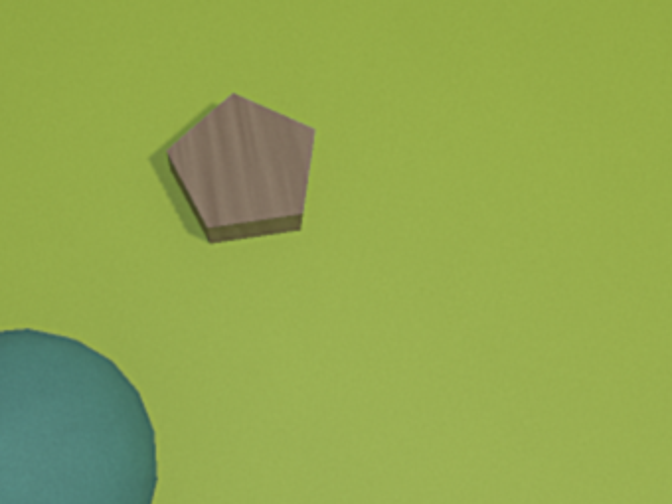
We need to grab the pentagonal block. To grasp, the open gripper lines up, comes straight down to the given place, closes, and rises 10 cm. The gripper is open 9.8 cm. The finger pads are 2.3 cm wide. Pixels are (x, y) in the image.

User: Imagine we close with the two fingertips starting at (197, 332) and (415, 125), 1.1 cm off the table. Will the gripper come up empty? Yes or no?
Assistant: Yes
